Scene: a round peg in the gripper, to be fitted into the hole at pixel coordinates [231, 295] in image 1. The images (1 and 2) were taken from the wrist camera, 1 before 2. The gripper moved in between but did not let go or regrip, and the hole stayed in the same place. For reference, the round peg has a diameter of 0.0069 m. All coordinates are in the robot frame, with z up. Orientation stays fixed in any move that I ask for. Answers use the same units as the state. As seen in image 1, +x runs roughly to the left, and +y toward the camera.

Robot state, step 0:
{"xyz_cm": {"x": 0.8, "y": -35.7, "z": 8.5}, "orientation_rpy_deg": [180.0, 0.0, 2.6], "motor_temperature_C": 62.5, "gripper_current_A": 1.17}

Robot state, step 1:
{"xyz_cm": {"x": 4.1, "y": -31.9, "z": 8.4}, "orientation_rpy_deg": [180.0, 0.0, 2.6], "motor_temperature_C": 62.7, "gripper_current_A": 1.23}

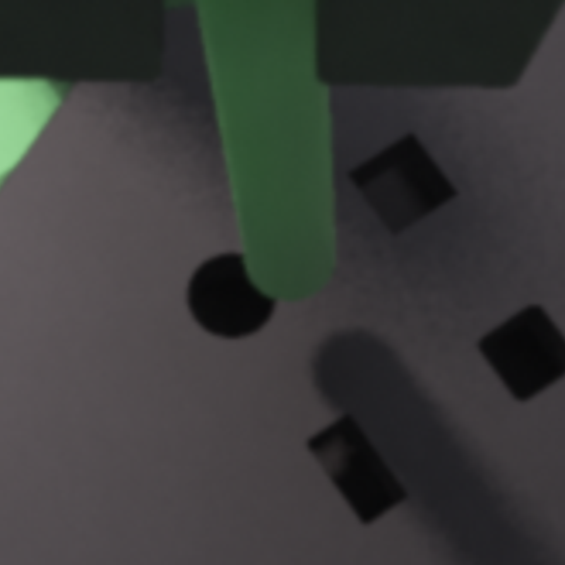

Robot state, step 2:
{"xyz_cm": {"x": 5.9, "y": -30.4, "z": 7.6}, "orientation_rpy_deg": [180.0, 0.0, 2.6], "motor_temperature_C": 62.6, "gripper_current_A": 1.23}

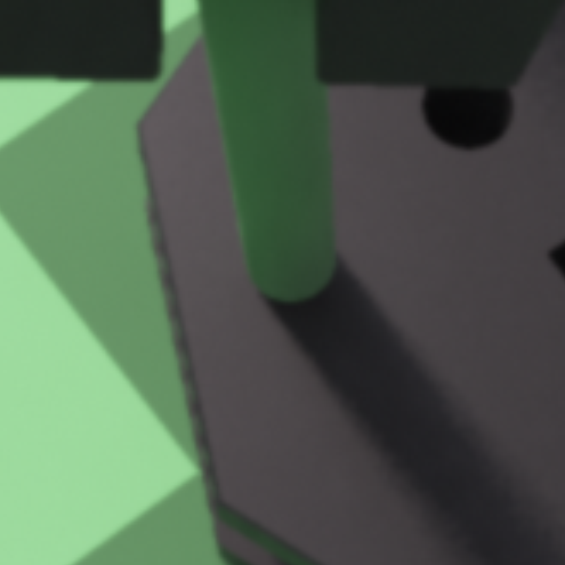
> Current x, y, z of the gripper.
{"x": 5.9, "y": -30.4, "z": 7.6}
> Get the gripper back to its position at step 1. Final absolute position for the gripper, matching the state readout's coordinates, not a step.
{"x": 4.1, "y": -31.9, "z": 8.4}
